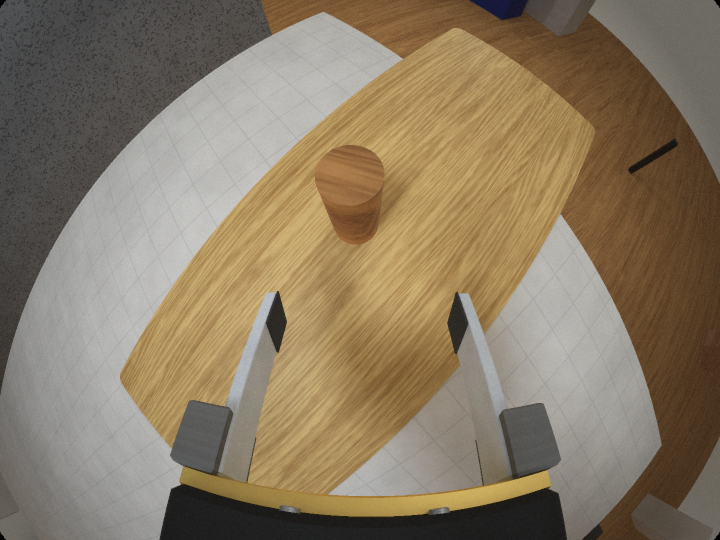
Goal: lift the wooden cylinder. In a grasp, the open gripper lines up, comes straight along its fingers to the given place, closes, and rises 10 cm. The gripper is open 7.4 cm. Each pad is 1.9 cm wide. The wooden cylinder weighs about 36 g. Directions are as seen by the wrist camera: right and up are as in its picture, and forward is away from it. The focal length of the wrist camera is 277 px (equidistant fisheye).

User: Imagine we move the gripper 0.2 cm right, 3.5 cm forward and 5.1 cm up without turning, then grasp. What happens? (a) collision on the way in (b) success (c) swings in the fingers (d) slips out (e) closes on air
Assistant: b
